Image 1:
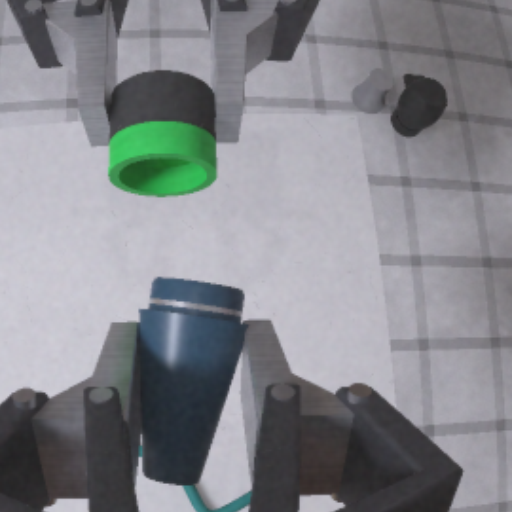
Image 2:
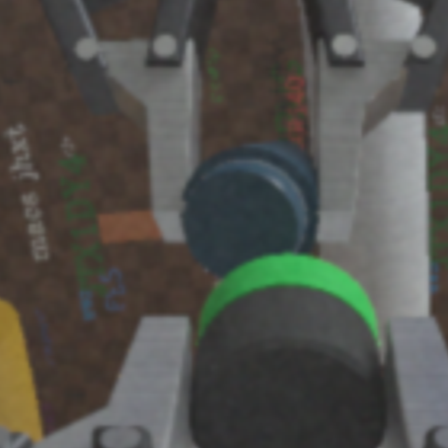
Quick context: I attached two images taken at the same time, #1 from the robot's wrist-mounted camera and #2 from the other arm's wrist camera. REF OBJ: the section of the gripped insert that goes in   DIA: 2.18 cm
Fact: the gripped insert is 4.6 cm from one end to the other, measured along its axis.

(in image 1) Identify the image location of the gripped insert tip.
(199, 284)
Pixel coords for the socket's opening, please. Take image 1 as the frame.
(162, 176)
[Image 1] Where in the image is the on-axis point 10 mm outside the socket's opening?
(163, 213)
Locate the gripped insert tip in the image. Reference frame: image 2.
(240, 227)
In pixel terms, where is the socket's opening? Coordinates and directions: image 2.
(287, 333)
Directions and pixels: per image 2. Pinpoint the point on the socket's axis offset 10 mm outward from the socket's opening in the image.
(287, 301)
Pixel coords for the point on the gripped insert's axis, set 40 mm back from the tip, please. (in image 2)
(278, 177)
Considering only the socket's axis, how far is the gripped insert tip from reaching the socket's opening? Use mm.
29 mm
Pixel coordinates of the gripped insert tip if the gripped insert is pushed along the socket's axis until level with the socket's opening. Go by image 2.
(232, 311)
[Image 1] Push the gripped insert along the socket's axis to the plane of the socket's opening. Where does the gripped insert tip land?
(196, 169)
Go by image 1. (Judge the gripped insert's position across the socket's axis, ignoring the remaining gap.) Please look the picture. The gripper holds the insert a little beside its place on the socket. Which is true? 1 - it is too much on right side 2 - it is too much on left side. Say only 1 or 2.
1
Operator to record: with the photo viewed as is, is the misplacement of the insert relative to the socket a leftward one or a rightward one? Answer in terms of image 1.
Rightward
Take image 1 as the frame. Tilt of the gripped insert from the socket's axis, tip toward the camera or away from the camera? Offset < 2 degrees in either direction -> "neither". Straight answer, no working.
toward
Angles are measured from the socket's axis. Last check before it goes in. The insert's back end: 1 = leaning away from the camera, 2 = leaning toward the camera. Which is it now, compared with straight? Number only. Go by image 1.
1
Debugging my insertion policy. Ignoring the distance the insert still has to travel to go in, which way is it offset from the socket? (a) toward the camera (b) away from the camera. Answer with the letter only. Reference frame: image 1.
a
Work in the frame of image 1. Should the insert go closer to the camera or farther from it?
Farther
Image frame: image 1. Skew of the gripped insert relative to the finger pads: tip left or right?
right
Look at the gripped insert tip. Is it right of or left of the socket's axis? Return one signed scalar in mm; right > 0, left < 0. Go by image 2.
-9
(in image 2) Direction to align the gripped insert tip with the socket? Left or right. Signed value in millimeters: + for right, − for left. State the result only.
+9
